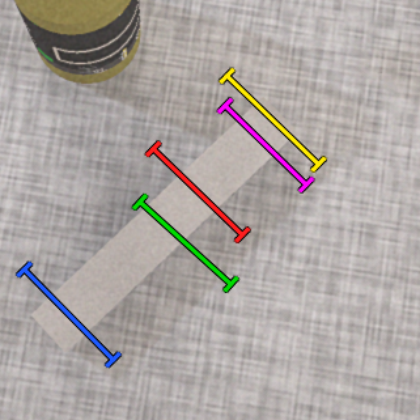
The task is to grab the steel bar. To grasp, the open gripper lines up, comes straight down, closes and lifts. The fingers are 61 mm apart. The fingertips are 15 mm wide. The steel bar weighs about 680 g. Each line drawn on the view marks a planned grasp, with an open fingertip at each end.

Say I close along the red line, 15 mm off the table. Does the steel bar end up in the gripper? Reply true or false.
true
